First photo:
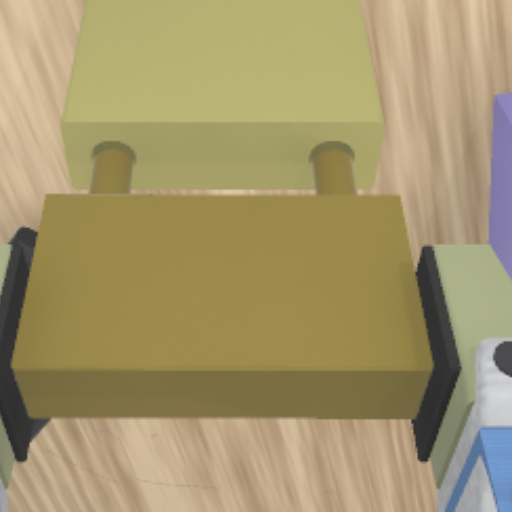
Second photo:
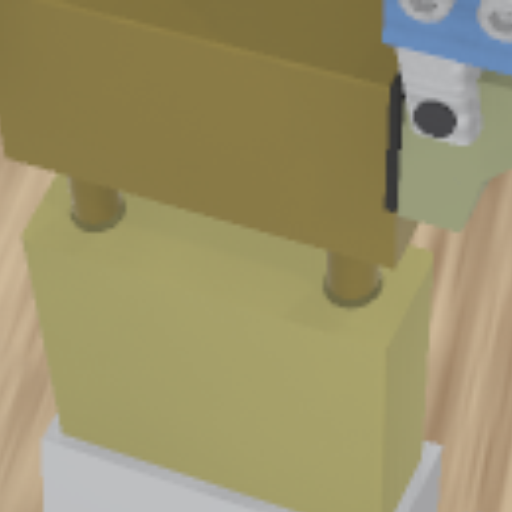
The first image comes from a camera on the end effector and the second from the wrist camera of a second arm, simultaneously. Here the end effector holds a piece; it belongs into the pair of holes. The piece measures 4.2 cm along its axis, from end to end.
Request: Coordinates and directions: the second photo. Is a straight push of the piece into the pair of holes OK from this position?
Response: Yes. It's lined up and straight, so guide it straight in.
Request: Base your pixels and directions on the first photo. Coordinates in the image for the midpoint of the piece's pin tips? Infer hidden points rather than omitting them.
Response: x=223, y=161
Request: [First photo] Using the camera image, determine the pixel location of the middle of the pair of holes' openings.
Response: x=222, y=157
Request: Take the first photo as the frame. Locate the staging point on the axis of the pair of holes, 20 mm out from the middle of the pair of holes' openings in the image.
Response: x=222, y=254
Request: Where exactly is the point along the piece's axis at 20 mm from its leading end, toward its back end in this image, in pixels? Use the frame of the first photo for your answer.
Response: x=222, y=258
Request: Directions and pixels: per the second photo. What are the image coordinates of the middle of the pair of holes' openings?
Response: x=222, y=245
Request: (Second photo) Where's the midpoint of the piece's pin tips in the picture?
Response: x=222, y=242
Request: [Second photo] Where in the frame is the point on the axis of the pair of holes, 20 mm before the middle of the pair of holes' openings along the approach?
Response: x=214, y=135
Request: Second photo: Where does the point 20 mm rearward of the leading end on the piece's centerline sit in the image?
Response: x=213, y=132
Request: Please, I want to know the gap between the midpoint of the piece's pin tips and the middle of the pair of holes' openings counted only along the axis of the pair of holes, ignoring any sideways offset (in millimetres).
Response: 0.7
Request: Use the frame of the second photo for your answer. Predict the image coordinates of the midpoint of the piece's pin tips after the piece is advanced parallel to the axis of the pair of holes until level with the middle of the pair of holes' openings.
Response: x=222, y=246
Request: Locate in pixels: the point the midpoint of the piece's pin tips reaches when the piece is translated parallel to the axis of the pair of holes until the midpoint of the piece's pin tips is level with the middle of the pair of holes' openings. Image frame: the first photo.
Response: x=223, y=158
